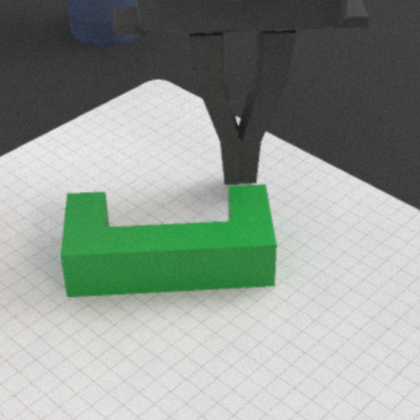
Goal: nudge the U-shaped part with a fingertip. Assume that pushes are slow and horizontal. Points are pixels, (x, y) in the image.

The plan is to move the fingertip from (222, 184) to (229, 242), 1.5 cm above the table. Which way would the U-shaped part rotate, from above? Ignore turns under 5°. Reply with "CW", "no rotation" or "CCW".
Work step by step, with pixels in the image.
In the image, it goes mostly down.
The center of mass is at (169, 246).
The push's line passes right of the center of mass.
Pushing down, right of the center of mass, turns it clockwise.
Answer: CW
